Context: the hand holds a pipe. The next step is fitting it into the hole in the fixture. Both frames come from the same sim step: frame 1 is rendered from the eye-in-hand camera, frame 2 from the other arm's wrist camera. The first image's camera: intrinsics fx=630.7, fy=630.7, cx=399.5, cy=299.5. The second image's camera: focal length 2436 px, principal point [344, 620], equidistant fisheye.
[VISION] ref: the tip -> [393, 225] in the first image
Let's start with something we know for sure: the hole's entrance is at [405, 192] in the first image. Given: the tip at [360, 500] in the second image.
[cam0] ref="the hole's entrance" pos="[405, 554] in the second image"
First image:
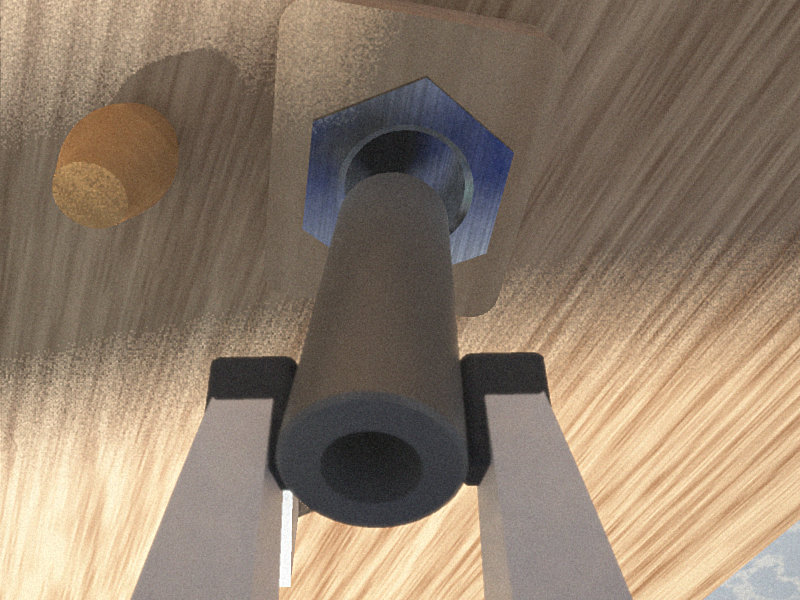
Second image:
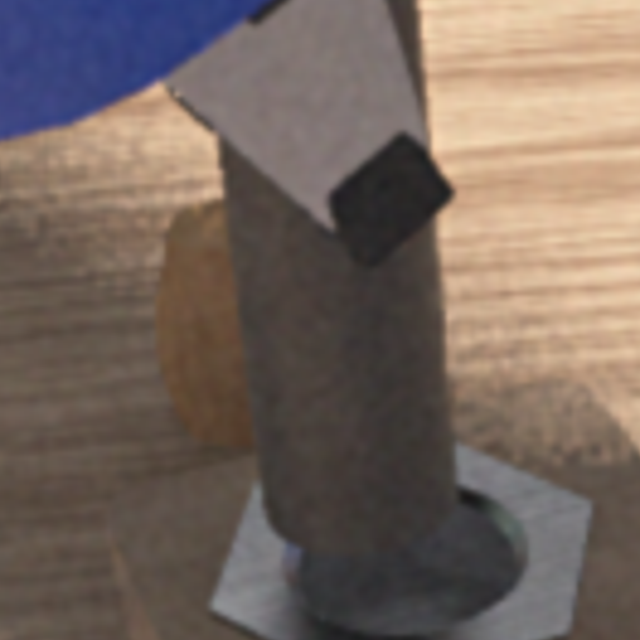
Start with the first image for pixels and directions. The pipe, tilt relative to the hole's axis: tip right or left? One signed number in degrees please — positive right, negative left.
4
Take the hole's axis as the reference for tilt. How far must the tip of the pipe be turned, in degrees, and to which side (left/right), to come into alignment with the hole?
4 degrees, left
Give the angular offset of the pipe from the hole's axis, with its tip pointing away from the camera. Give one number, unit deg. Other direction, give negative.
2
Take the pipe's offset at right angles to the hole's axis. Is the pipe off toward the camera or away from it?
away
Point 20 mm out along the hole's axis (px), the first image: [410, 239]
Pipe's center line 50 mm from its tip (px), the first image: [377, 397]
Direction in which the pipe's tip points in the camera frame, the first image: [0.03, -0.53, 0.84]
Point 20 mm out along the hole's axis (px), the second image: [394, 405]
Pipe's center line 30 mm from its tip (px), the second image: [335, 255]
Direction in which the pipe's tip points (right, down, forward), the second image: [0.09, 0.81, 0.59]
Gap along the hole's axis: 7.3 mm
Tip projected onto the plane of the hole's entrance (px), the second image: [365, 552]
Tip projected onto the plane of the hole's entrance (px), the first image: [392, 208]
